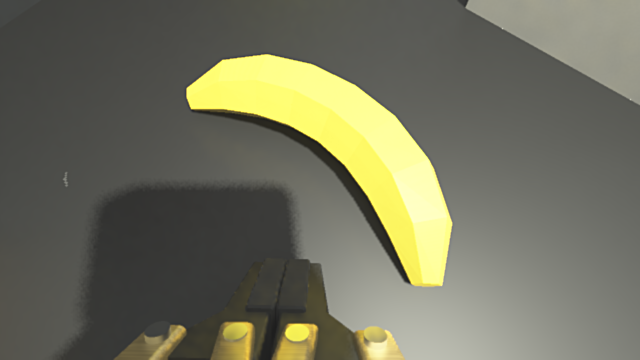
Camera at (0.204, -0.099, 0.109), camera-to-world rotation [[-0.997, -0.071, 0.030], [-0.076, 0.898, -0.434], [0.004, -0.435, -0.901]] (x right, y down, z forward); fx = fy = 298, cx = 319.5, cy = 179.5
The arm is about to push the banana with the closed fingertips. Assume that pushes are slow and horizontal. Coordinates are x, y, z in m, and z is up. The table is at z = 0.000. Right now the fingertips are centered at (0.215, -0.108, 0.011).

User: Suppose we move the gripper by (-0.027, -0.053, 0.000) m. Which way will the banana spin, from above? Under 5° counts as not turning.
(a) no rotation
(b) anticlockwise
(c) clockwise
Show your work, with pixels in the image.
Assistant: The push goes from (287, 288) to (373, 149).
In the image, it goes mostly up.
The center of mass is at (329, 130).
The push's line passes right of the center of mass.
Pushing up, right of the center of mass, turns it counterclockwise.
Answer: b

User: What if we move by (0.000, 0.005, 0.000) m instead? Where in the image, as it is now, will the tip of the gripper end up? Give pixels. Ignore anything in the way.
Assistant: (285, 304)

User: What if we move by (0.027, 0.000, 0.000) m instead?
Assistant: (201, 281)

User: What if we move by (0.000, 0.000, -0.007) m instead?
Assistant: (289, 290)
